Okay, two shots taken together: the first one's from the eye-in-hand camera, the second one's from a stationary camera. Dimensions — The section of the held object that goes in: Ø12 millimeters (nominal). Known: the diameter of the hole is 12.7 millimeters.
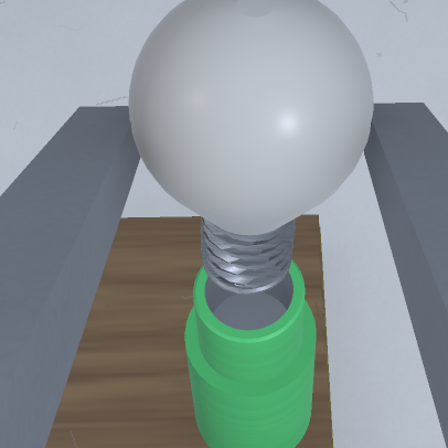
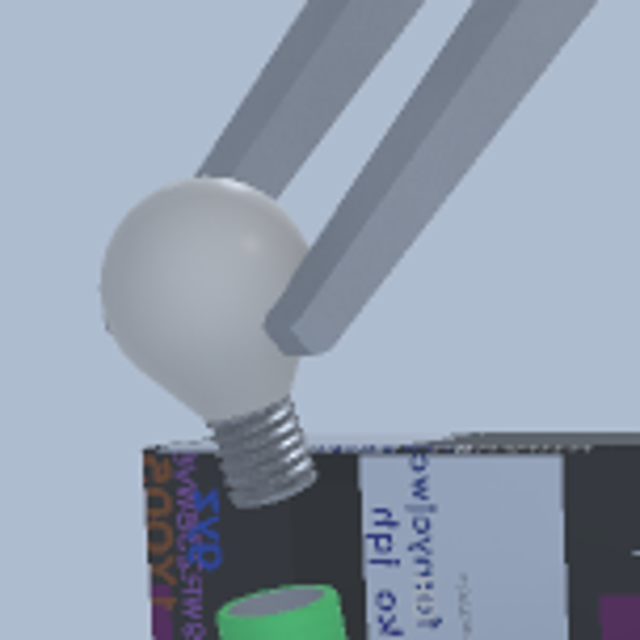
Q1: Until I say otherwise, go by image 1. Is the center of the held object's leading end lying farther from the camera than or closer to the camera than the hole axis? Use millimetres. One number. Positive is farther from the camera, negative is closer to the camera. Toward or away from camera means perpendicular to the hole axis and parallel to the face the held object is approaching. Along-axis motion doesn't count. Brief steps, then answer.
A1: Image 1: leading end at (246, 258), hole at (249, 288)
Image 2: leading end at (275, 490), hole at (276, 602)
Let g be the gap along the axis, d the offset away from image 1's camera, and s the offset to the right in image 1
s ≈ -0.2 mm
In image 1 it looks 3.8 mm out along the axis: 0.49 g + 0.87 d = 3.8
In image 2 it looks 14.0 mm out along the axis: 0.97 g - 0.15 d + 0.17 s = 14.0
Solving: g = 13.9 mm, d = -3.5 mm
=> -3.5
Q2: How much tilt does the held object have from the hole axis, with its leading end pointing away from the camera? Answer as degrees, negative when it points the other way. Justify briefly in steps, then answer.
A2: Leading end at (246, 258)
30 mm back along its center line: (252, 86)
If it were straight, that would be at (241, 111)
The difference has a component of 25.5 px farther from the camera
At about 7.0 px/mm, that's 25.5 / 7.0 = 3.6 mm
Its rear end leans asin(3.6 / 30) = 7° that way, so its leading end points closer to the camera
=> -7
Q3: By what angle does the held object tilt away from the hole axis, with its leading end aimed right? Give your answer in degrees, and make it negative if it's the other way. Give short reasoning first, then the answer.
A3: Leading end at (246, 258)
30 mm back along its center line: (252, 86)
If it were straight, that would be at (241, 111)
The difference has a component of 11.7 px right
At about 9.16 px/mm, that's 11.7 / 9.16 = 1.3 mm
Its rear end leans asin(1.3 / 30) = 2° that way, so its leading end points left
=> -2
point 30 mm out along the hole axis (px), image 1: (244, 162)
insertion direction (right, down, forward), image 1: [-0.01, 0.70, 0.71]
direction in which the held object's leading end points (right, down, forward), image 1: [-0.04, 0.78, 0.62]
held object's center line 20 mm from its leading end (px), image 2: (227, 344)
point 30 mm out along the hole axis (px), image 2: (230, 375)
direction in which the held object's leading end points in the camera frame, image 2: [0.29, 0.90, 0.31]
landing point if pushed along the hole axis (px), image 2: (296, 594)
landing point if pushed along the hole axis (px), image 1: (248, 311)
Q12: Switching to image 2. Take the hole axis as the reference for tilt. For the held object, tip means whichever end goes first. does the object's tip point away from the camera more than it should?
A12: yes
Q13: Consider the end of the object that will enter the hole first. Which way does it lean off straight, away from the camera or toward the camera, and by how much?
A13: Away from the camera, 3°
